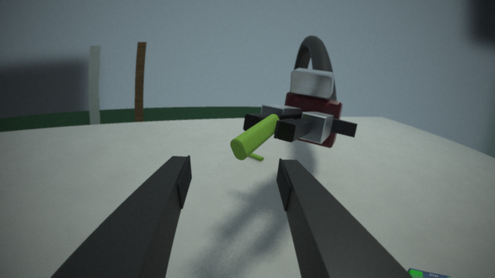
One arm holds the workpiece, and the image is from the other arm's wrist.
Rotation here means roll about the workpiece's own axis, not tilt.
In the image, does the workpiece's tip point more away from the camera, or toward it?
Toward
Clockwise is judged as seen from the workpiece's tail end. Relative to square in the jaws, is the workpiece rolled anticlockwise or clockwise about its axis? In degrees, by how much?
Clockwise, 28 degrees
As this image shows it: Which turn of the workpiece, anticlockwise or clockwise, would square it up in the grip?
Clockwise
